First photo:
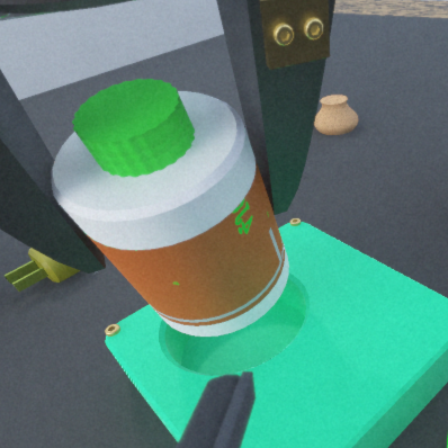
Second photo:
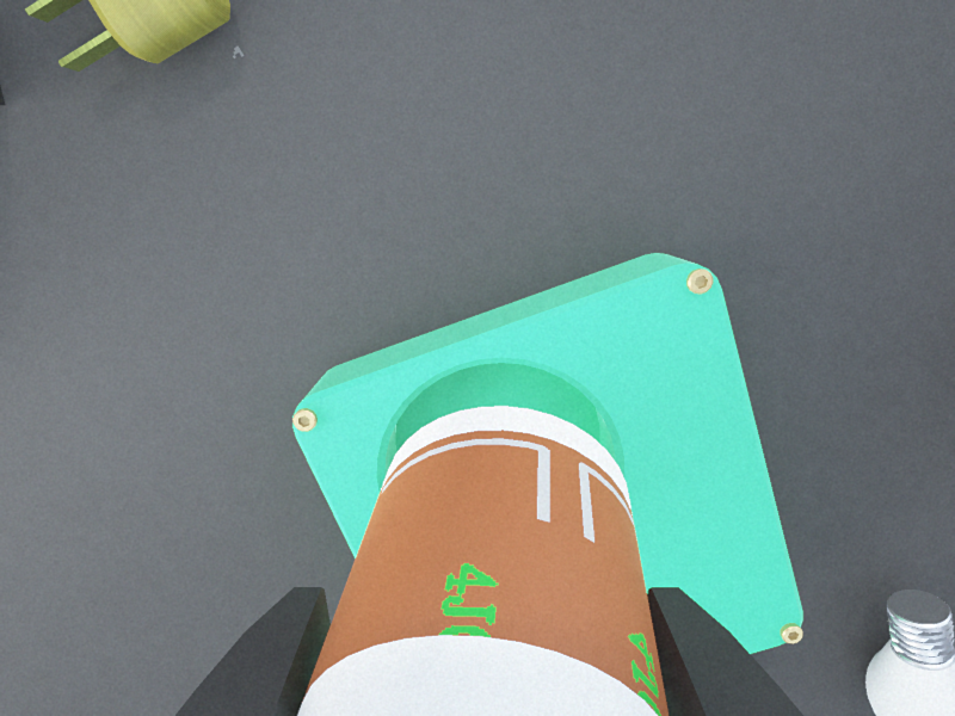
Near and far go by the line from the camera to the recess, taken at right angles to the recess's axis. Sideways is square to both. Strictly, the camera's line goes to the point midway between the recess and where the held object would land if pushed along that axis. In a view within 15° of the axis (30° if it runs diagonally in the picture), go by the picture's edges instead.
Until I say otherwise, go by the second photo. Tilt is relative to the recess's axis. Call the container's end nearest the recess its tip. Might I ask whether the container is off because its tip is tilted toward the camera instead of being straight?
Yes
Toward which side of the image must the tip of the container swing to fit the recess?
Left
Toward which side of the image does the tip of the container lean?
Right
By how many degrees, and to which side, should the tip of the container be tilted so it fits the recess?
7.1° to the left
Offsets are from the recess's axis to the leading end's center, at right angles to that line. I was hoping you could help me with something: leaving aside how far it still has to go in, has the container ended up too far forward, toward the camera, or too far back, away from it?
forward
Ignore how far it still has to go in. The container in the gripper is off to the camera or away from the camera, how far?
To the camera, 3 mm.
